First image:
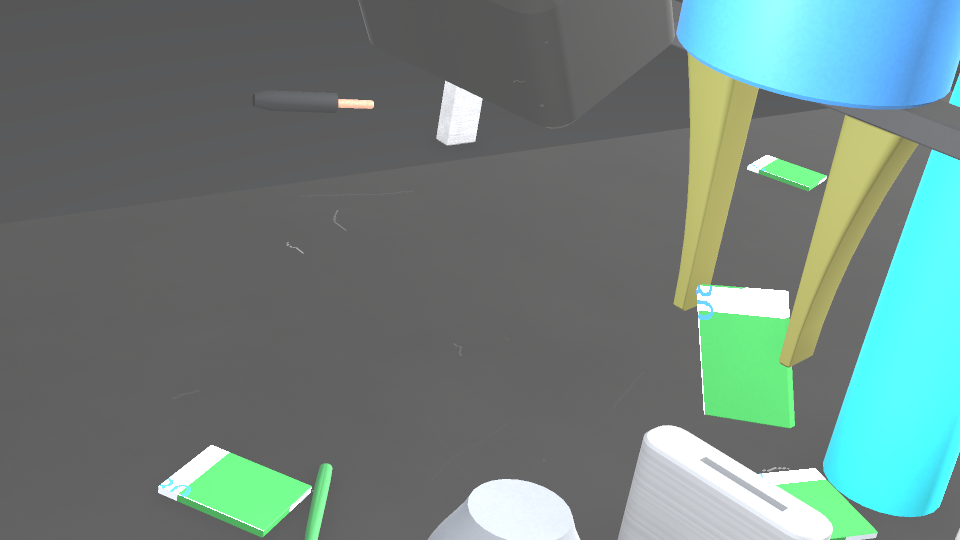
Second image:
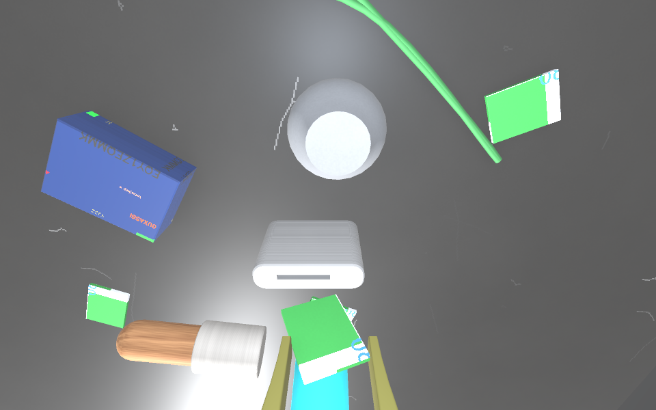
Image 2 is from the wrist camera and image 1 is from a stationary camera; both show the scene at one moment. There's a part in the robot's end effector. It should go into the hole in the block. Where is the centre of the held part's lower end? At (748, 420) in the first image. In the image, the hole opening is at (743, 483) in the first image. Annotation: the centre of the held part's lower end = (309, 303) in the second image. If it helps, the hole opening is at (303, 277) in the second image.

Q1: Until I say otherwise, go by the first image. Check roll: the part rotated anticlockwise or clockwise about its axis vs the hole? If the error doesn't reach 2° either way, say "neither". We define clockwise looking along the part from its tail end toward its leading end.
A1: neither

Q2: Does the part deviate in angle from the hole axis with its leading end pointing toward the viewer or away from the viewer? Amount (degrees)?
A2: 11° toward

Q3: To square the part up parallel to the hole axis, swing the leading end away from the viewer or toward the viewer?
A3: away

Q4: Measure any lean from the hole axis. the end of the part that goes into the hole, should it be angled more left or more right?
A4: left

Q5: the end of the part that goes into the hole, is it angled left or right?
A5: right

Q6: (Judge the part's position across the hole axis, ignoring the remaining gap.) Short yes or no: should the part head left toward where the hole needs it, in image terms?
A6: No

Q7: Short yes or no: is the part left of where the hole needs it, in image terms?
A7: Yes

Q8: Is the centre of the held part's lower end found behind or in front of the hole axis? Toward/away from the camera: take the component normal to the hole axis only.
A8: behind

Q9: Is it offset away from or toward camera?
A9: Away

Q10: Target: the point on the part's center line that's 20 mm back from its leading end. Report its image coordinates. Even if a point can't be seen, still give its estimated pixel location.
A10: (743, 338)

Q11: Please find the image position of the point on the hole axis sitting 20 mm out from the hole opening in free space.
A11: (763, 413)

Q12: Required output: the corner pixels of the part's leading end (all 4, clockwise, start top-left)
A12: (704, 414), (709, 412), (795, 426), (790, 428)

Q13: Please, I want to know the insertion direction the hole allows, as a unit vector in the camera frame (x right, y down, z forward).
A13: [-0.16, 0.89, 0.43]

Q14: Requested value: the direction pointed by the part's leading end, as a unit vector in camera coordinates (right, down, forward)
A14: [0.09, 0.98, 0.17]

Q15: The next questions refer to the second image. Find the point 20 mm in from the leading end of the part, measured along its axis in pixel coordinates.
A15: (326, 341)

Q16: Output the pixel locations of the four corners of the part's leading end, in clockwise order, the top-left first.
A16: (280, 309), (335, 293), (335, 297), (281, 313)

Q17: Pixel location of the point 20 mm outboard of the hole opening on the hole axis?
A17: (299, 309)

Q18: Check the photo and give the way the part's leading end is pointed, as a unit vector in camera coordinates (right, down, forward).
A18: [-0.36, -0.44, 0.82]

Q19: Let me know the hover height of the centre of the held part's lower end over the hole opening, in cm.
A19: 1.57

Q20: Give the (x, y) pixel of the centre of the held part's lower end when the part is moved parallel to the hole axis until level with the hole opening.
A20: (311, 278)

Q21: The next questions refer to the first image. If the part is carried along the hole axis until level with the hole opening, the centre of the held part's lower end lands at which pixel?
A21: (732, 475)

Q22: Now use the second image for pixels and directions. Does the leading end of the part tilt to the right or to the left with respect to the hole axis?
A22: left

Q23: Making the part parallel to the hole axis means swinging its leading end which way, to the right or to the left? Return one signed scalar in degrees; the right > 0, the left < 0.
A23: +21

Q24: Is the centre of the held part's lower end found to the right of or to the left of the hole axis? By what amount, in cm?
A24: 0.36 cm right
